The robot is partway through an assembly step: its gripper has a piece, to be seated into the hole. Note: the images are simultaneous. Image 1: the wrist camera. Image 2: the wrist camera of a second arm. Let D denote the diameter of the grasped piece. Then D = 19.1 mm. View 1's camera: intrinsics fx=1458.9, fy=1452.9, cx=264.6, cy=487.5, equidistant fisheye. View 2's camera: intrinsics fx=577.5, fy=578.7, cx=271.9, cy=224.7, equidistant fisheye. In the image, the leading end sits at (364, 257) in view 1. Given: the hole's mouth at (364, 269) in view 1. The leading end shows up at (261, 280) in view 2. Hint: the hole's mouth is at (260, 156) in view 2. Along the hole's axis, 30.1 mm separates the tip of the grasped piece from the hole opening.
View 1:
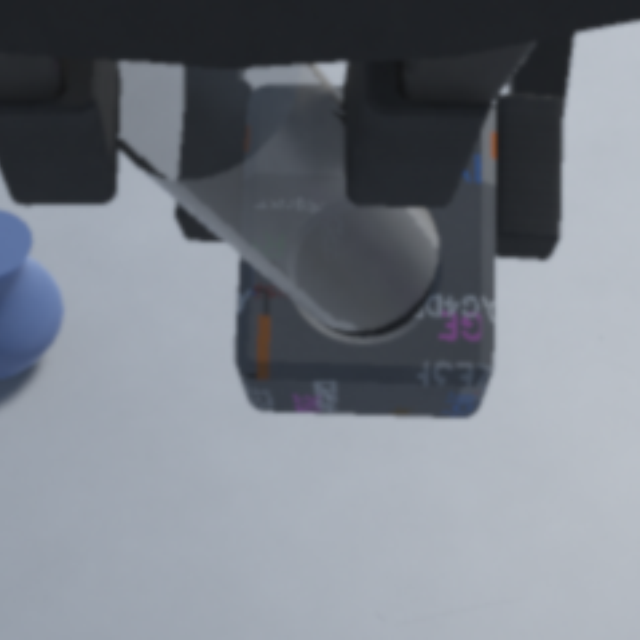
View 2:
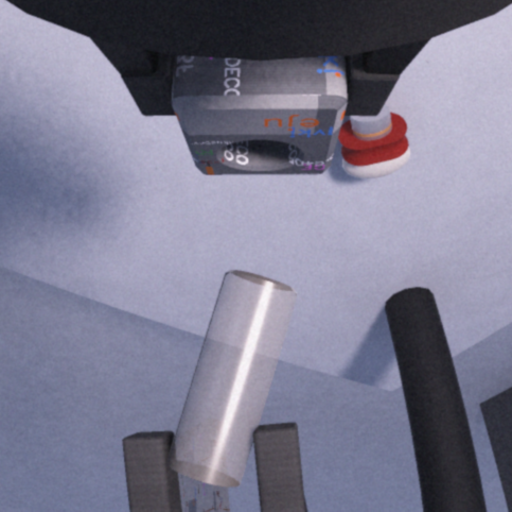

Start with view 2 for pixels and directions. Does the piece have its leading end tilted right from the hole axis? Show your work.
Leading end at (261, 280)
50 mm back along its center line: (204, 470)
If it were straight, that would be at (262, 479)
The difference has a component of 58.2 px left
At about 4.04 px/mm, that's 58.2 / 4.04 = 14.4 mm
Its tail end leans asin(14.4 / 50) = 17° that way, so its leading end points right
Final answer: Yes
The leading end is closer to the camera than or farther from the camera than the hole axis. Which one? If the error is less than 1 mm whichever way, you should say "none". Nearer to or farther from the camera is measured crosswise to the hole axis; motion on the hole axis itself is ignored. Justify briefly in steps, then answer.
View 2: leading end at (261, 280), hole at (260, 156)
View 1: leading end at (364, 257), hole at (364, 269)
Let g be the gap along the axis, d the offset away from view 2's camera, and s the offset to the right in view 2
s ≈ 0.5 mm
In view 2 it looks 31.1 mm out along the axis: 0.94 g + 0.35 d = 31.1
In view 1 it looks 1.4 mm out along the axis: 0.31 g - 0.95 d - 0.05 s = 1.4
Solving: g = 30.0 mm, d = 8.3 mm
Final answer: Farther
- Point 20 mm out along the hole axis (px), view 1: (363, 221)
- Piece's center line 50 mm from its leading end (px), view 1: (204, 87)
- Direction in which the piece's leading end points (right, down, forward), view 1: [0.35, 0.17, 0.92]
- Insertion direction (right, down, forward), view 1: [0.07, 0.16, 0.98]
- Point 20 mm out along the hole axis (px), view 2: (260, 234)
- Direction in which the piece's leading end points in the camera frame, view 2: [0.28, -0.93, 0.23]
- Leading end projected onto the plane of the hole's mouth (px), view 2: (262, 167)
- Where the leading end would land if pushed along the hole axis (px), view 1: (364, 325)
